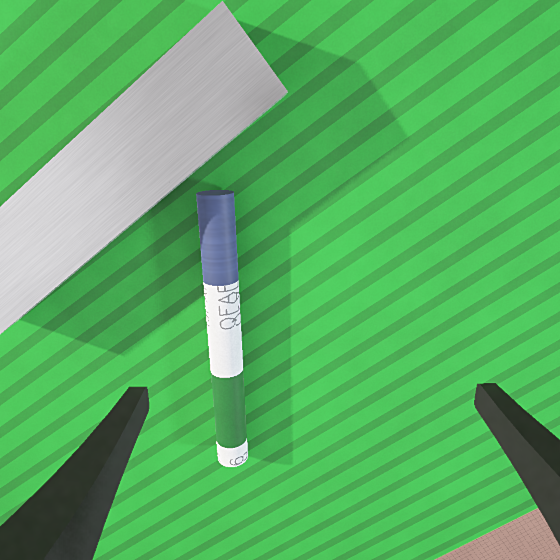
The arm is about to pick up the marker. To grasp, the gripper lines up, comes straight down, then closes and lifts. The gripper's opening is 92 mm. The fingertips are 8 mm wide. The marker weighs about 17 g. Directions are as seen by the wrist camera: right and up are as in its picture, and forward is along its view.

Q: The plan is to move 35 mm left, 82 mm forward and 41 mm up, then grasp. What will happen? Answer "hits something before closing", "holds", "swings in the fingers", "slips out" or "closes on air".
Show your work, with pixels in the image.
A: Open fingertips: (124, 262) and (324, 260)
Their height above the table: 5 mm
Way in: clear.
The fingers overlap it by 11 mm from their tips.
Width at the pads: 15 mm
Once gripped, the pads press on it head-on.
Weight: about 17 g
Center of mass: (224, 337), 38 mm horizontally from the middle of where it's gripped
The pads can hold that.
Answer: holds
